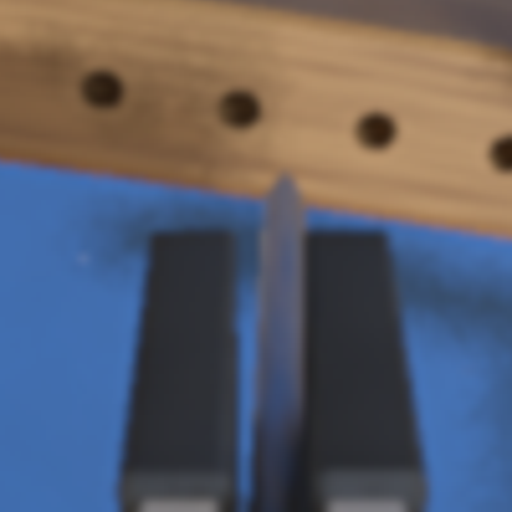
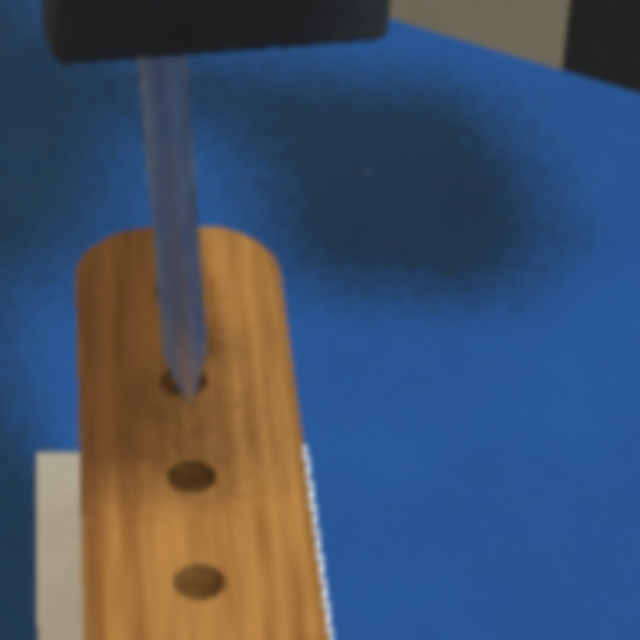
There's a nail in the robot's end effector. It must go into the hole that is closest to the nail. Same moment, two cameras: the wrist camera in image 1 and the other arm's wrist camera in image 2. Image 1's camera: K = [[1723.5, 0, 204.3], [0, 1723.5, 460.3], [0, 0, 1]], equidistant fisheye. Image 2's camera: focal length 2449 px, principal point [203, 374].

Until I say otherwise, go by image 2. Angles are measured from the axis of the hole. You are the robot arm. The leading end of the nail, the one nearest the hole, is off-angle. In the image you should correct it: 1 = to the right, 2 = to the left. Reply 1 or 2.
2

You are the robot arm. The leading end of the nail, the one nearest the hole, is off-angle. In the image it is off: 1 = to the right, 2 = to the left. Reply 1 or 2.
1

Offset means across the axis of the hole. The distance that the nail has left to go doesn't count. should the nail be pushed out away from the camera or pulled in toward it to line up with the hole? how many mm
pushed out away from the camera, 4.3 mm
